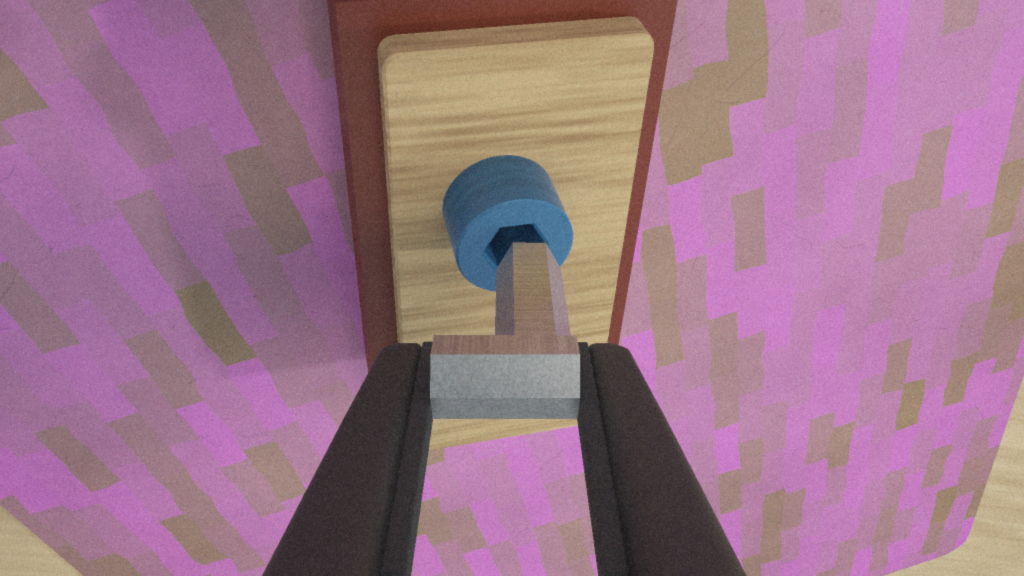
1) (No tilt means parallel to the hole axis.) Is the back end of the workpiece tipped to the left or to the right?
left
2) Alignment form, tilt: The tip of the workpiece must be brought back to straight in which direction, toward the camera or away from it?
The tip must be brought back 23° toward the camera.
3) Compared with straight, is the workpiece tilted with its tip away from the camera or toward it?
It's tilted with its tip away from the camera.
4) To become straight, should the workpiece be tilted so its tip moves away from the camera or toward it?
It should be tilted so its tip moves toward the camera.
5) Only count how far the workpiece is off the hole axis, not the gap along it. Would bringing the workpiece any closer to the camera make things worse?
Yes
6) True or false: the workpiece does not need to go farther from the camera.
False
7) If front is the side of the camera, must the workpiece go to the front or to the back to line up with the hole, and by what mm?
To the back, 7.4 mm.
